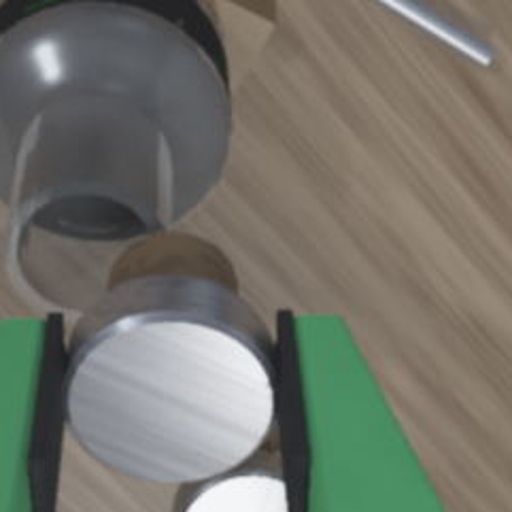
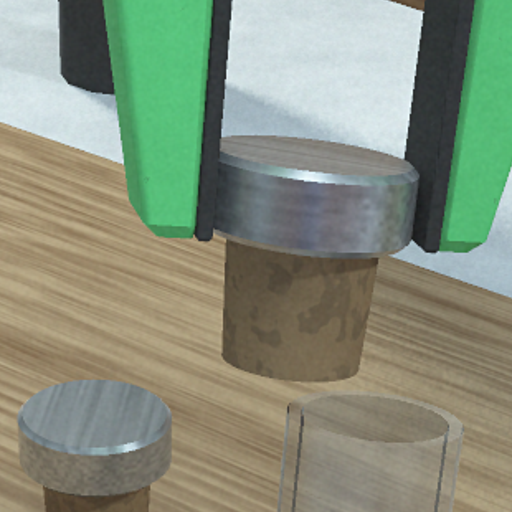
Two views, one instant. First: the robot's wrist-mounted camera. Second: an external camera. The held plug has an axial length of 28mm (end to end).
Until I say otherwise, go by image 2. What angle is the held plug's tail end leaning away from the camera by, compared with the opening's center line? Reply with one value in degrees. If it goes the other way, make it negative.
0
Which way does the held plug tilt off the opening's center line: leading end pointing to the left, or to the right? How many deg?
1° left
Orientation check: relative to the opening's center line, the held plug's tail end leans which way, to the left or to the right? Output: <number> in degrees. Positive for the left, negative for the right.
-1
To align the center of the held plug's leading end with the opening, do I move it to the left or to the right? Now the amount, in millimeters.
12.7 mm right
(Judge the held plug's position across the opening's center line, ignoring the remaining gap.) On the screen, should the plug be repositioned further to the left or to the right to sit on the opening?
It should be repositioned further to the right.
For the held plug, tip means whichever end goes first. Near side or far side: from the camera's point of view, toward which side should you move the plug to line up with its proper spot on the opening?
Far side
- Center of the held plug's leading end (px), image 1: (172, 287)
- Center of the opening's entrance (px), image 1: (86, 254)
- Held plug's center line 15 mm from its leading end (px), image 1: (171, 347)
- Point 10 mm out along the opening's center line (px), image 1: (83, 291)
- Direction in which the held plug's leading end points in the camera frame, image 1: [0.00, -0.58, 0.82]
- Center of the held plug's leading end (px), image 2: (290, 361)
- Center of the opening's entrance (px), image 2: (375, 417)
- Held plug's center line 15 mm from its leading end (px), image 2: (302, 253)
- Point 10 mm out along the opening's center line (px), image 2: (383, 349)
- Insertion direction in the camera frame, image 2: [-0.11, 0.91, 0.41]
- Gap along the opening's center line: 7.6 mm
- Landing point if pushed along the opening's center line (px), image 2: (285, 413)
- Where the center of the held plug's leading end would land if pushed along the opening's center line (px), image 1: (172, 259)
